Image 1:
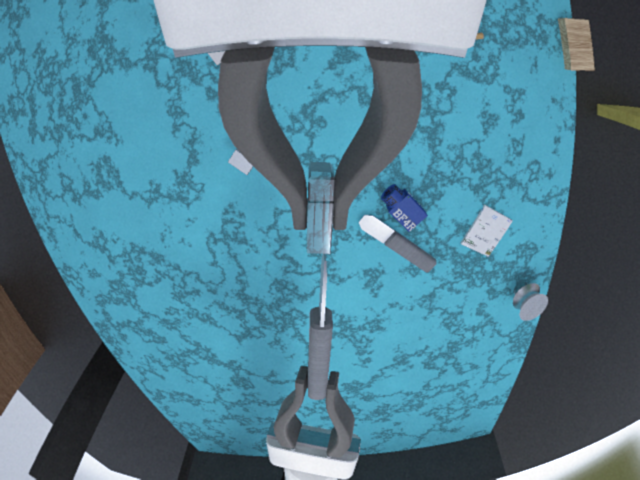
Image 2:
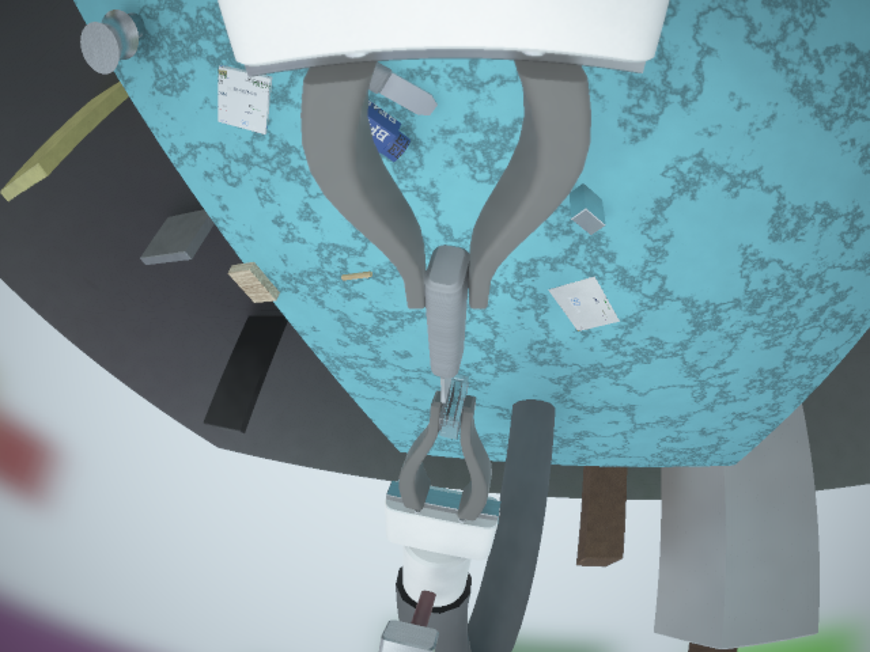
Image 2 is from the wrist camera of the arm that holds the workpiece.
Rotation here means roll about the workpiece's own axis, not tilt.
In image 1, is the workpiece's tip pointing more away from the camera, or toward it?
toward

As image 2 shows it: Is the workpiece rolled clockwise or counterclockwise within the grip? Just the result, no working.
clockwise

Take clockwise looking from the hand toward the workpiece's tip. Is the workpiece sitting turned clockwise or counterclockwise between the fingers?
clockwise

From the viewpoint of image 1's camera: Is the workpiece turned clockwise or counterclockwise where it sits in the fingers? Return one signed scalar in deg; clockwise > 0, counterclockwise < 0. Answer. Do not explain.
-14
